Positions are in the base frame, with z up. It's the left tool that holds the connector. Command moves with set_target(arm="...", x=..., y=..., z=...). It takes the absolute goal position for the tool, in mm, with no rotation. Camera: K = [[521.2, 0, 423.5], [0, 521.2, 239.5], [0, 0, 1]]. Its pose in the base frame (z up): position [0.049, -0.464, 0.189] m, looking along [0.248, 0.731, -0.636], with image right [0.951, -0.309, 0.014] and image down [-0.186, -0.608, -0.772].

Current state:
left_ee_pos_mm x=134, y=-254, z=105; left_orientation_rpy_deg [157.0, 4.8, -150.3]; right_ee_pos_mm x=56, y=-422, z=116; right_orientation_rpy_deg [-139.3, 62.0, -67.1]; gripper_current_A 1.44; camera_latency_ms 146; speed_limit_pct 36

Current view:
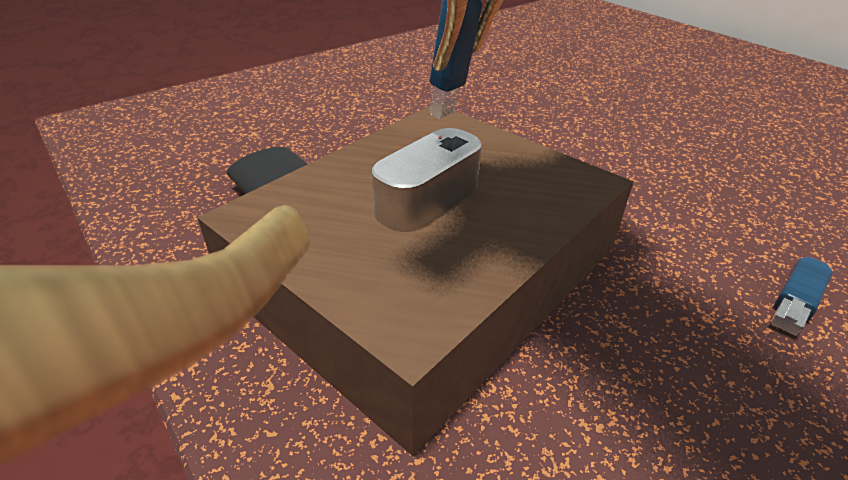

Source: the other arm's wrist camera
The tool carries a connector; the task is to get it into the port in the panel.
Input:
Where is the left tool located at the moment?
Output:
x=134, y=-254, z=105
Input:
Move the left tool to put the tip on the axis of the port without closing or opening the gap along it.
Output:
set_target(arm="left", x=135, y=-268, z=105)
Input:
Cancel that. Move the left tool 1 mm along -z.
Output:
set_target(arm="left", x=134, y=-254, z=104)
